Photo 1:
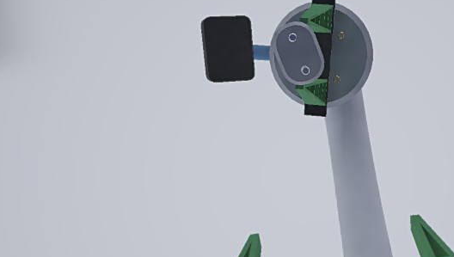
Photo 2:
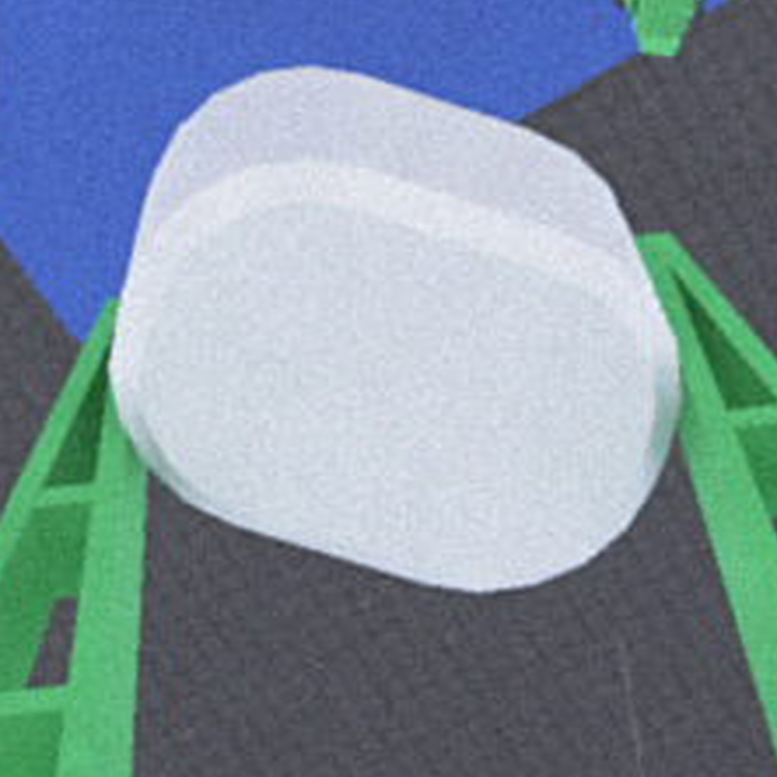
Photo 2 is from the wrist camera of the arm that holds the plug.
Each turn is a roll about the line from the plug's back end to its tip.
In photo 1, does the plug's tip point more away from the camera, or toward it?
Toward
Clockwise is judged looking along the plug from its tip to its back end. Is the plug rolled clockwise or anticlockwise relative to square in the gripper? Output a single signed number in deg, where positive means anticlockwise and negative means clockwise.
26
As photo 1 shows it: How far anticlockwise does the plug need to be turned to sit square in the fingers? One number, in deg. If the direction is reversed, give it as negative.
-26
